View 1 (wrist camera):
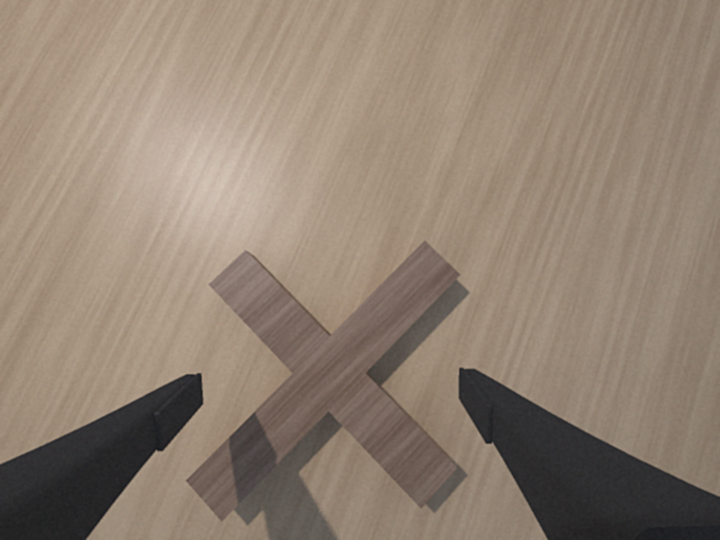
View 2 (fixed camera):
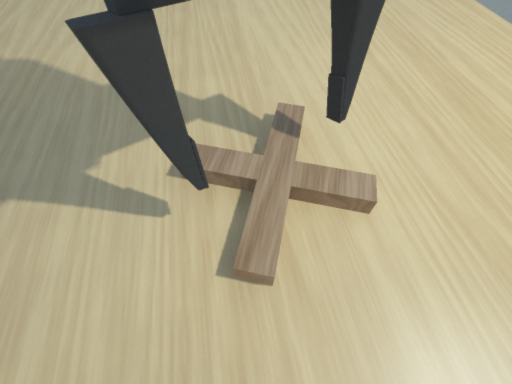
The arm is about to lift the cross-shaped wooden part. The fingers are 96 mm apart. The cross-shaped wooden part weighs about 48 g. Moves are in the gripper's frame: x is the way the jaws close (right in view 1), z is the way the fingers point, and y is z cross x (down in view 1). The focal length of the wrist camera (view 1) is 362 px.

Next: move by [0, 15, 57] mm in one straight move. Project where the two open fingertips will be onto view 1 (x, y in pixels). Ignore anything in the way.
[249, 368] and [427, 364]

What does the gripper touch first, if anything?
The table

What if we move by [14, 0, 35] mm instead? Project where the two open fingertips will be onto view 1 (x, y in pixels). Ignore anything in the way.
[263, 354] and [465, 350]

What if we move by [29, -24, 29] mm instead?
[290, 307] and [504, 303]
